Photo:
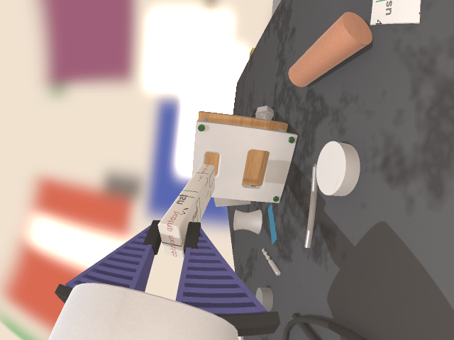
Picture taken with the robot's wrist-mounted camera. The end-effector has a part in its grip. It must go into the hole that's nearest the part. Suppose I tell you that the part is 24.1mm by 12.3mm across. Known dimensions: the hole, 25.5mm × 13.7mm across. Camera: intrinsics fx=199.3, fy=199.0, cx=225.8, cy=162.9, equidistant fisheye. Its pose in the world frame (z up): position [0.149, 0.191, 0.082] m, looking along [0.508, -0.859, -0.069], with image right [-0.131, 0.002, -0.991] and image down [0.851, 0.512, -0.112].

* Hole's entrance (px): (211, 165)
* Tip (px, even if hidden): (207, 177)
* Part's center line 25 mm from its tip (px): (200, 191)
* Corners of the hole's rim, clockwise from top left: (206, 152), (220, 154), (217, 177), (203, 175)
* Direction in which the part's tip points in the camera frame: [0.16, -0.36, 0.92]
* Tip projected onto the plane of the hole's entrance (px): (209, 165)
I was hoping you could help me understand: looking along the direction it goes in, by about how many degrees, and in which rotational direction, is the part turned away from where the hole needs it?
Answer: 6.8° counterclockwise
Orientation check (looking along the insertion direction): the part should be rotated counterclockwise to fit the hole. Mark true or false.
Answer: False
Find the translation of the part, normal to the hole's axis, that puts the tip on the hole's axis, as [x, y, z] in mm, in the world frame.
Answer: [-0.2, 0.0, -2.0]
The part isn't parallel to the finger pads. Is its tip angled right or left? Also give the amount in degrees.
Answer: 10.5° right
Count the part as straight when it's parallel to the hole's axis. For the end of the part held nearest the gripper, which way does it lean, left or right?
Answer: left
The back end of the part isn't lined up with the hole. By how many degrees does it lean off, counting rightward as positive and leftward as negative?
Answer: -10.5°
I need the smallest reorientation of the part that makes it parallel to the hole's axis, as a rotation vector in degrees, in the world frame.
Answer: [-10, -1, 0]
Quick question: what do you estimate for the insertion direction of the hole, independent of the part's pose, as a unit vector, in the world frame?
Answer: [0.13, -0.99, 0.00]
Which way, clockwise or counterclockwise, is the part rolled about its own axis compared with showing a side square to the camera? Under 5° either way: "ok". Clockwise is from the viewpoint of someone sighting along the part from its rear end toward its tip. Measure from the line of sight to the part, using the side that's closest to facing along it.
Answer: Counterclockwise
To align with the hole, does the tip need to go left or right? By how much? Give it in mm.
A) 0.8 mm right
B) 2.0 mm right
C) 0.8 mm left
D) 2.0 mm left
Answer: B
